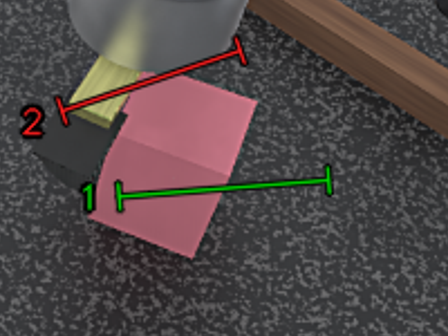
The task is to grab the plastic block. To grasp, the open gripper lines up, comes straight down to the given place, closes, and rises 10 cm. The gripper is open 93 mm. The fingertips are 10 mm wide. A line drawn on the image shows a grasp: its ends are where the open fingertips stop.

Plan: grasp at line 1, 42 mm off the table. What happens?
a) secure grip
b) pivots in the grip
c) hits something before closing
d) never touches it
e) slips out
e
